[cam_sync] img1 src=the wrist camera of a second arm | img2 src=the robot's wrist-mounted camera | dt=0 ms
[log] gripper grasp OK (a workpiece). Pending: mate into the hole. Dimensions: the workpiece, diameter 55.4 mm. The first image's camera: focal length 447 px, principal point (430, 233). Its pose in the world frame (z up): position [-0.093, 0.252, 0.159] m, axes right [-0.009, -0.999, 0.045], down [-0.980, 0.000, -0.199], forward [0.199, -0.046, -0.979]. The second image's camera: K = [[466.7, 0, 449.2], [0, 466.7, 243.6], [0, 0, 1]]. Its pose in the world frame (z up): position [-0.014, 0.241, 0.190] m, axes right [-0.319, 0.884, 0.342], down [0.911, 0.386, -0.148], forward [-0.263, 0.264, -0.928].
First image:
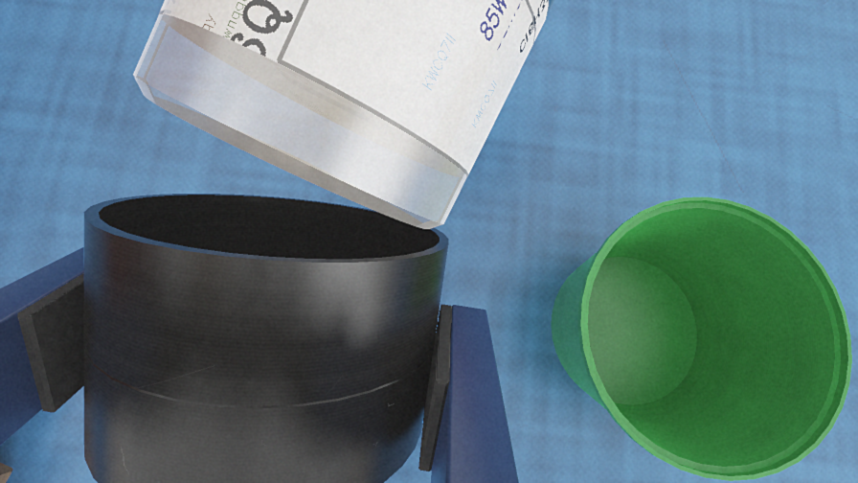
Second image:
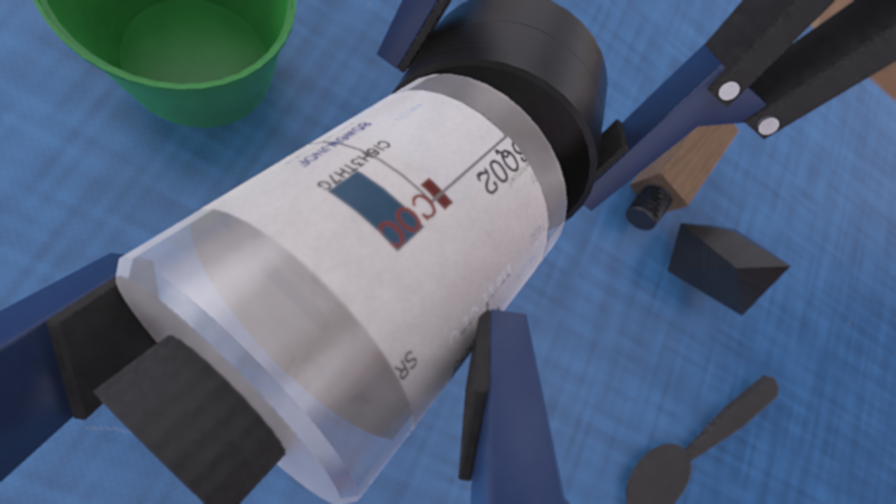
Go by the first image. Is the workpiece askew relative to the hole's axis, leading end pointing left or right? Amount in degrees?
19° left

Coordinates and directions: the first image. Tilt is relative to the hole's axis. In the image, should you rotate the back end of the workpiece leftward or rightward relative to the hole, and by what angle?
Leftward, 19°

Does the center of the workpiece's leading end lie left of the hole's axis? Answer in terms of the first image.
no

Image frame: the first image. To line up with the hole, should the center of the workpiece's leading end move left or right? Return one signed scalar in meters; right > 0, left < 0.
-0.002

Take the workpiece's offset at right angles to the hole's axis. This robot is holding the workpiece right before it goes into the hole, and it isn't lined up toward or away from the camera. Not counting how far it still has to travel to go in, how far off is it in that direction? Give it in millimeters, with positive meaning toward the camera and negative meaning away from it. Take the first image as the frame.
+4 mm

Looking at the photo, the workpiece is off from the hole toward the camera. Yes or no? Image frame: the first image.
Yes
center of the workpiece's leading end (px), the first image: (301, 166)
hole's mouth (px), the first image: (288, 218)
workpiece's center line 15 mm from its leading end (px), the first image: (337, 90)
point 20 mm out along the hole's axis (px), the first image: (297, 112)
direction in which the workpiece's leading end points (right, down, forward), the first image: [-0.44, 0.89, 0.07]
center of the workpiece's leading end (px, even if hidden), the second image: (470, 176)
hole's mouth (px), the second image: (482, 163)
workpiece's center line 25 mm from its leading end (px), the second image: (411, 229)
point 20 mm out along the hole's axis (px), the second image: (463, 212)
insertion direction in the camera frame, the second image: [0.28, -0.74, 0.62]
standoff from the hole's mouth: 0.011 m
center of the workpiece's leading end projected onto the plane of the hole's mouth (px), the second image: (480, 152)
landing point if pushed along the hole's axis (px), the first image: (297, 223)
